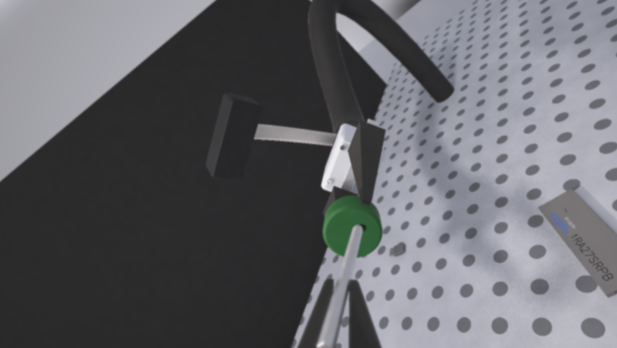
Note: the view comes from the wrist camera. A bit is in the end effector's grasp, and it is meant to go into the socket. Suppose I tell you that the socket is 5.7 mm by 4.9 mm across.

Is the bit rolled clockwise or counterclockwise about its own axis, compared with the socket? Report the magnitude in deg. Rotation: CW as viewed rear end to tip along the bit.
Unclear from this view: probably between 21° clockwise and 10° counterclockwise. A closer look or another angle would help.

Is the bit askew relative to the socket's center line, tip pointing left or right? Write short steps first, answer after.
Tip at (357, 229)
50 mm back along its center line: (340, 294)
If it were straight, that would be at (361, 302)
The difference has a component of 20.3 px left
At about 3.07 px/mm, that's 20.3 / 3.07 = 6.6 mm
Its rear end leans asin(6.6 / 50) = 8° that way, so its tip points right
So: right

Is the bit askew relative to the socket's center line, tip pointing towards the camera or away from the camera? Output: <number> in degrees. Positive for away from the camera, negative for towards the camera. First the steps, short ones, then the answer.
Tip at (357, 229)
50 mm back along its center line: (340, 294)
If it were straight, that would be at (361, 302)
The difference has a component of 8.3 px towards the camera
At about 2.51 px/mm, that's 8.3 / 2.51 = 3.3 mm
Its rear end leans asin(3.3 / 50) = 4° that way, so its tip points away from the camera
So: 4

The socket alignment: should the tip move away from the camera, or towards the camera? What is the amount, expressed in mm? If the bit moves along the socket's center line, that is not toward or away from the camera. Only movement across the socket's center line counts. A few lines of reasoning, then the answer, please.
Tip at (357, 229), socket at (361, 228)
Gap along the axis ≈ 29.1 mm
Pushed straight in, it lands at (356, 203)
Its miss has a component of 24.9 px towards the camera
Scale that way ≈ 1.61 px/mm
Offset = 24.9 / 1.61 = 15.5 mm
So: away, 15.5 mm
